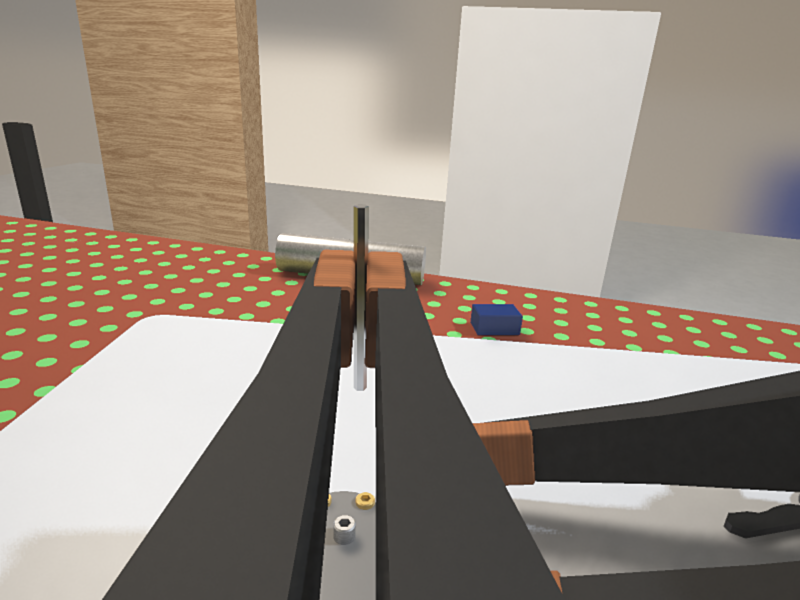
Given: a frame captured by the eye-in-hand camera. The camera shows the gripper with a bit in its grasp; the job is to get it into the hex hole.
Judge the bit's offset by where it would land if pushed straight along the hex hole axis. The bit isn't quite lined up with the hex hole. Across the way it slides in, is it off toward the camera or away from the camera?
away

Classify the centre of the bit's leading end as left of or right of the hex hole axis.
right

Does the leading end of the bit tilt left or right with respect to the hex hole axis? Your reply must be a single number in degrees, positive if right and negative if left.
1

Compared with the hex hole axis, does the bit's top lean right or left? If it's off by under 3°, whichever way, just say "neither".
neither
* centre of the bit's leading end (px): [360, 388]
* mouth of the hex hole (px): [344, 522]
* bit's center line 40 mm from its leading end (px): [361, 224]
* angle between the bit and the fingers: 91°
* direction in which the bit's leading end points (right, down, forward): [-0.04, 0.91, 0.40]
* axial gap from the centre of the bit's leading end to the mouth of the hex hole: 40.4 mm
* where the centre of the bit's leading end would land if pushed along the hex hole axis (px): [357, 517]
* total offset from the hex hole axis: 3.8 mm
